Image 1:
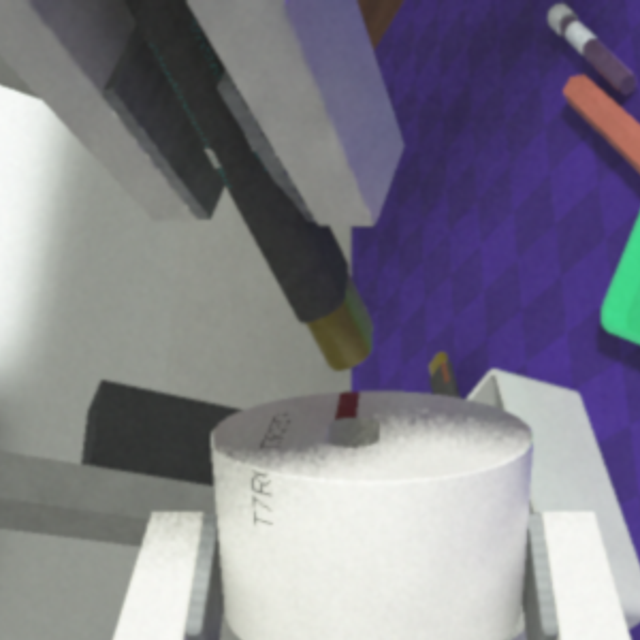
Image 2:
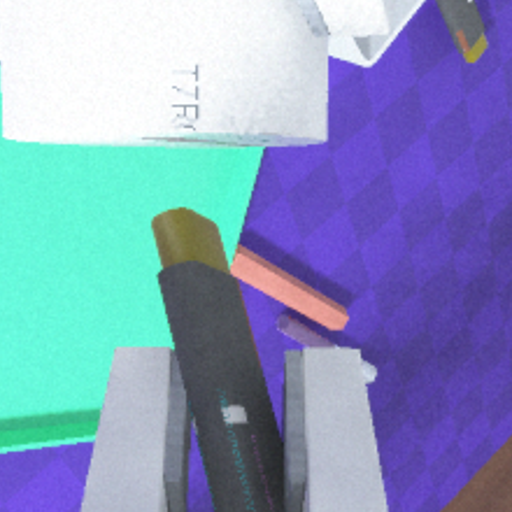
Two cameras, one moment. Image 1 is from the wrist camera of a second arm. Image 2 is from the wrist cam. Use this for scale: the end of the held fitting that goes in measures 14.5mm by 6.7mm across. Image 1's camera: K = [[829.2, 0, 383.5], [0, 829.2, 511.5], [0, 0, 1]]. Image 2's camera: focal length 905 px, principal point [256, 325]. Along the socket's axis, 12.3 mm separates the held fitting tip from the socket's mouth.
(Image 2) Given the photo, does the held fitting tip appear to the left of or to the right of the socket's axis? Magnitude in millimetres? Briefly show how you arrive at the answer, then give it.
Tip at [184, 223], socket at [177, 139]
Gap along the axis ≈ 12.3 mm
Pushed straight in, it lands at [184, 140]
Its miss has a component of 6.9 px right
Scale that way ≈ 6.77 px/mm
Offset = 6.9 / 6.77 = 1.0 mm
=> right, 1.0 mm
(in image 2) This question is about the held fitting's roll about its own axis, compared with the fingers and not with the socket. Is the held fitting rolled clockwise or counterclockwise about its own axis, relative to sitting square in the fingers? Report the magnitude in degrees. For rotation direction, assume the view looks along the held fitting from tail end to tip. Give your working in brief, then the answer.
Across its tip, its midline runs from [167, 231] to [202, 215]
Square in the fingers, that would run from [164, 228] to [205, 218]
So it's rolled about 25° counterclockwise
=> counterclockwise, 25 degrees
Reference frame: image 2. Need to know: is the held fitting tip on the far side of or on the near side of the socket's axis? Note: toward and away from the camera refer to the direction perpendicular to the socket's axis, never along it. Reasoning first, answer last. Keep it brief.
Image 2: tip at [184, 223], socket at [177, 139]
Image 1: tip at [352, 345], socket at [353, 431]
Let g be the gap along the axis, d the offset away from image 2's camera, and s the offset to the right in image 2
s ≈ 1.0 mm
In image 2 it looks 12.4 mm out along the axis: 1.0 g + 0.05 d = 12.4
In image 1 it looks 0.1 mm across the axis (right is positive): 0.54 d - 0.84 s = 0.1
Solving: g = 12.3 mm, d = 1.7 mm
=> far side
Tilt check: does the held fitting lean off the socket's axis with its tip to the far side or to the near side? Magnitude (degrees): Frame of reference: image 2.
far side, 25 degrees
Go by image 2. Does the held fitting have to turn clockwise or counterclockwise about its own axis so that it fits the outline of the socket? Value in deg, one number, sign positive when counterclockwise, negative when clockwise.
4
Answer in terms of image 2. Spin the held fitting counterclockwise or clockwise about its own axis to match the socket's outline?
counterclockwise
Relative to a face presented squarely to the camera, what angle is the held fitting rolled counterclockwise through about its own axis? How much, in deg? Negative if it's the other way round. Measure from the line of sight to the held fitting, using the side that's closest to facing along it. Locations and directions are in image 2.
24
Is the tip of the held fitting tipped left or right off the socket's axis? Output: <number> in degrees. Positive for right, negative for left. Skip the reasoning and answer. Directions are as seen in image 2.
-13
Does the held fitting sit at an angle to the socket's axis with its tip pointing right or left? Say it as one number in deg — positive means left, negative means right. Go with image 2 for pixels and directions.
13
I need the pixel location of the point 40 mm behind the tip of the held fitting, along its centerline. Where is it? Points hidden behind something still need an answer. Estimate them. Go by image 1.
[207, 61]
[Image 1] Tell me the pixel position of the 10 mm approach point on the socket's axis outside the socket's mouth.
[352, 364]
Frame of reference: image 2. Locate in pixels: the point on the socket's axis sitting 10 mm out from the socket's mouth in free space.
[177, 208]
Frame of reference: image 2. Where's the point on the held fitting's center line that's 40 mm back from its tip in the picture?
[251, 481]
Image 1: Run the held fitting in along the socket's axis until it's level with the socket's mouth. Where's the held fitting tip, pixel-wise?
[353, 428]
